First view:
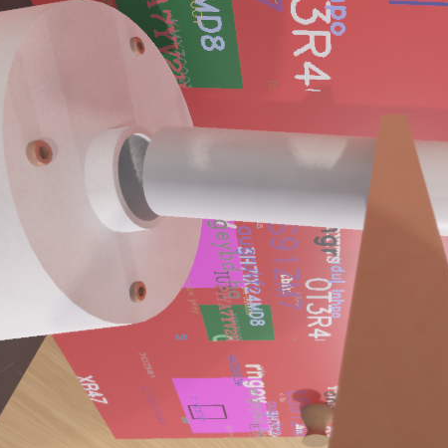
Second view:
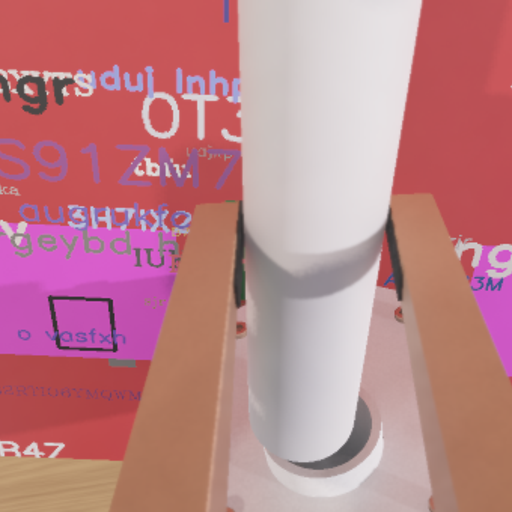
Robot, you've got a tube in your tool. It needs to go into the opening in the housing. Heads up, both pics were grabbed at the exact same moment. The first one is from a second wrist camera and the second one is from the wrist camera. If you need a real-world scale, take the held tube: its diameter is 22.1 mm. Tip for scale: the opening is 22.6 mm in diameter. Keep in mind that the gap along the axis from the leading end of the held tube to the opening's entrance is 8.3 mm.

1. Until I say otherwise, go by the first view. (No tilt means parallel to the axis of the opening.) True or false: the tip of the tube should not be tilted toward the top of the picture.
True

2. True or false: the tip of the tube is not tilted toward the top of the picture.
False

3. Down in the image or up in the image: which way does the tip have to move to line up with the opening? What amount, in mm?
Down, 0.9 mm

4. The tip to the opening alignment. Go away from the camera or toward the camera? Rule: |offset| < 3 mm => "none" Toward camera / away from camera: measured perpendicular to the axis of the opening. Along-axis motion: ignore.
Away

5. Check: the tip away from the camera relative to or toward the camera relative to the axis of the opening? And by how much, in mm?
Toward, 4.3 mm

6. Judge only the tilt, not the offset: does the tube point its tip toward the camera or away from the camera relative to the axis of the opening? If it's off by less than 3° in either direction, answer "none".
none

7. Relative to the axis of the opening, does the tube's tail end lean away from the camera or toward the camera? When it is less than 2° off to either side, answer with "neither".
neither
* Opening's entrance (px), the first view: (144, 177)
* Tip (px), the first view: (167, 170)
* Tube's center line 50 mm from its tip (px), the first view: (370, 183)
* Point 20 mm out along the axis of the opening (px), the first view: (220, 166)
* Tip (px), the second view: (301, 411)
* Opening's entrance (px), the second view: (320, 423)
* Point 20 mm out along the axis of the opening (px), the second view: (309, 361)
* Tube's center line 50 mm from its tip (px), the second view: (312, 247)
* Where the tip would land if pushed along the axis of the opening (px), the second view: (306, 436)
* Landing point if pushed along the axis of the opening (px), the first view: (135, 174)
